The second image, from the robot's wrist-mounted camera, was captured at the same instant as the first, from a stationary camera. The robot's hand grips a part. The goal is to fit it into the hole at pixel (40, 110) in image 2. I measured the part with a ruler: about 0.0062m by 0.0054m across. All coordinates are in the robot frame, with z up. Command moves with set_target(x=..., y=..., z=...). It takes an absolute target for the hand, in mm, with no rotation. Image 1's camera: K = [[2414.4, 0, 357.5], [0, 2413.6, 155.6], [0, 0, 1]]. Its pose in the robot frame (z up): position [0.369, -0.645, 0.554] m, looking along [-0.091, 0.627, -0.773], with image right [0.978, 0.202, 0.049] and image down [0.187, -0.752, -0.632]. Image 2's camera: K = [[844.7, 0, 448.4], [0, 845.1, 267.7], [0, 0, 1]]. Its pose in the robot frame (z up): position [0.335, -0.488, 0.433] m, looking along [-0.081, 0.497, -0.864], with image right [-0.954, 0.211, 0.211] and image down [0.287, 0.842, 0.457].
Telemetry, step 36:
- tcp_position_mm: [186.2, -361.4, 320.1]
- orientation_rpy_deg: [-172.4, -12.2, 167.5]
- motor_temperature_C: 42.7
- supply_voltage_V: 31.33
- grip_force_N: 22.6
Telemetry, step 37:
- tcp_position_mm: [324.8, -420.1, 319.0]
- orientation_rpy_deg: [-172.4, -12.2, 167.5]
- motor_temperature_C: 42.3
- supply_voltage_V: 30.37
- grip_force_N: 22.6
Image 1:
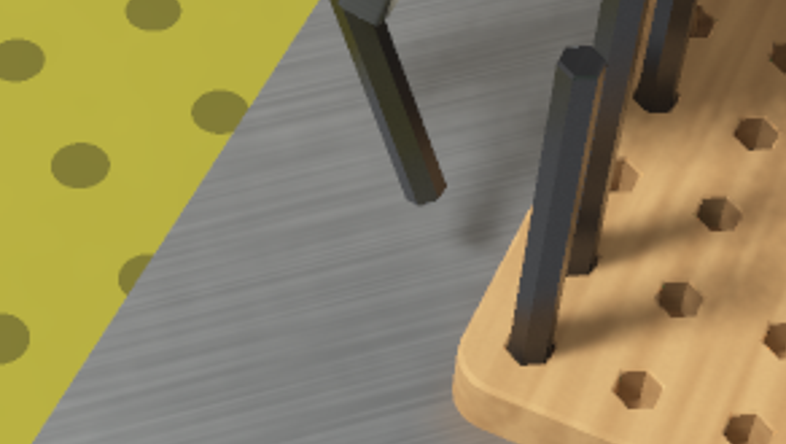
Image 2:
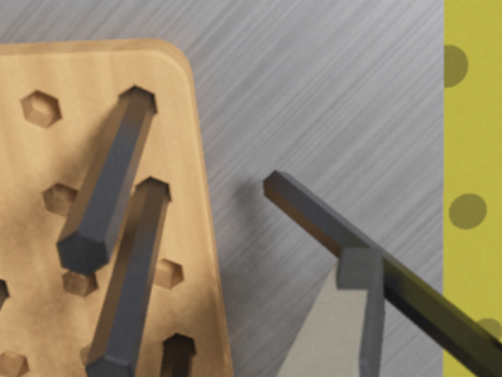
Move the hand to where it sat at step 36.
set_target(x=186.2, y=-361.4, z=320.1)
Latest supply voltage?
30.37 V
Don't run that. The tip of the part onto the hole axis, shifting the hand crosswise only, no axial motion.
set_target(x=358.9, y=-443.3, z=319.0)
